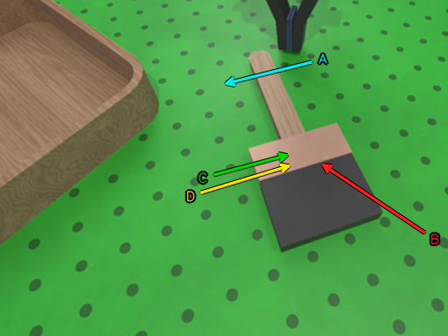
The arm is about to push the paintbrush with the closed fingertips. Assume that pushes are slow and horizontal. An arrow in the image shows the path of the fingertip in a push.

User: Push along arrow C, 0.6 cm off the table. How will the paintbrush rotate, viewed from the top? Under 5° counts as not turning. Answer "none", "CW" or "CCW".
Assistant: none
